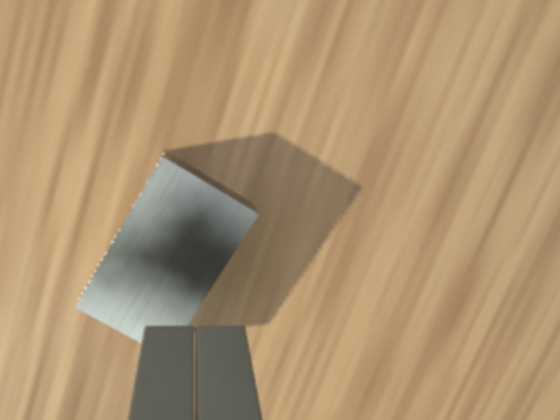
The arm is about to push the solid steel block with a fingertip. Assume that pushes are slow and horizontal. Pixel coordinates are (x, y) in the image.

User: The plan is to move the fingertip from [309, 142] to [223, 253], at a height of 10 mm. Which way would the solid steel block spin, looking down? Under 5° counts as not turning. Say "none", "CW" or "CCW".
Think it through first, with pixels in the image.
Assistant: In the image, it goes mostly down.
The center of mass is at [166, 253].
The push's line passes right of the center of mass.
Pushing down, right of the center of mass, turns it clockwise.
Answer: CW
